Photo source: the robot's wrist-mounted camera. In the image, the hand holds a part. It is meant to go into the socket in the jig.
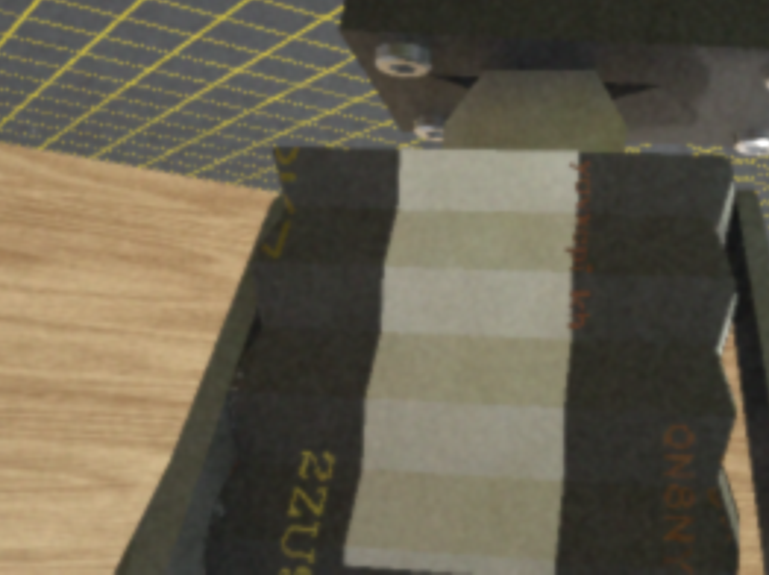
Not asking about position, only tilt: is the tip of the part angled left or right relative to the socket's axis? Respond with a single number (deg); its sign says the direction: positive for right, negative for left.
0
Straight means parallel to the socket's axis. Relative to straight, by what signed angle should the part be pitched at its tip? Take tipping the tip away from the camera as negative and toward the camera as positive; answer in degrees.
-3°
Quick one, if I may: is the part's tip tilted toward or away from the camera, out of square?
Toward
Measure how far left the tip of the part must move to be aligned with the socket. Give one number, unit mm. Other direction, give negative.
-0.7
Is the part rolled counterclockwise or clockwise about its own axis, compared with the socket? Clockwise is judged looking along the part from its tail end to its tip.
counterclockwise
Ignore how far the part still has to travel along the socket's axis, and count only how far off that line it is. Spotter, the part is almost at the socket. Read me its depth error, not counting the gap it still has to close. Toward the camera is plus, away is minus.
+5.9 mm
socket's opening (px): [547, 89]
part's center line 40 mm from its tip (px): [506, 534]
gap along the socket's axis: 0.2 mm
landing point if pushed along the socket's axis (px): [541, 71]
